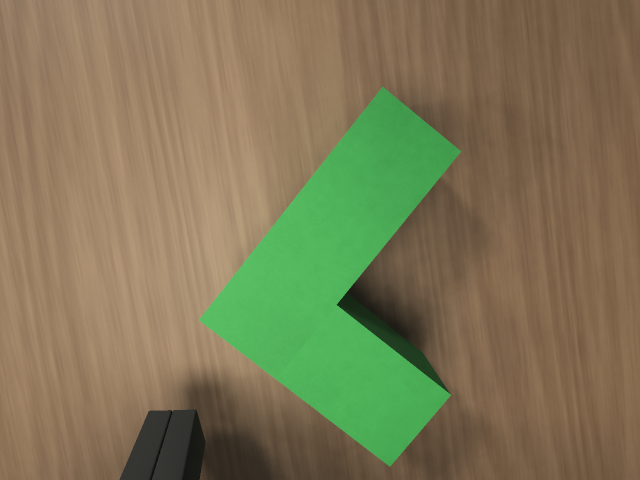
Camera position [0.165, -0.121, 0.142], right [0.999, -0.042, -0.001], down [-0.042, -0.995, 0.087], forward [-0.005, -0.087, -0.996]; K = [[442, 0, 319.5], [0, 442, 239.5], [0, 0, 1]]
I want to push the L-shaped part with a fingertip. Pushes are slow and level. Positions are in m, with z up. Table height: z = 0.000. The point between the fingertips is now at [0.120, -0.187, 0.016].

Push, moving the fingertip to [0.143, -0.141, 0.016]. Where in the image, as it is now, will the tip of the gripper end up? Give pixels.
[246, 272]

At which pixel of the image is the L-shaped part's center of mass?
[337, 278]

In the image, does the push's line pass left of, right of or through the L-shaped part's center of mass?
Left of it

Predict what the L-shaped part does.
It slides, and turns clockwise by about 25° (seen from above).

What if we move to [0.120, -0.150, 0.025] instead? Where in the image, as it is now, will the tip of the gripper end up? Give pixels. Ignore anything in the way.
[157, 315]

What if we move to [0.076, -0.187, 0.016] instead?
[30, 433]

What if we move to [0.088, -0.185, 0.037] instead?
[20, 472]

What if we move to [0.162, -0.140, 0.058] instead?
[311, 300]
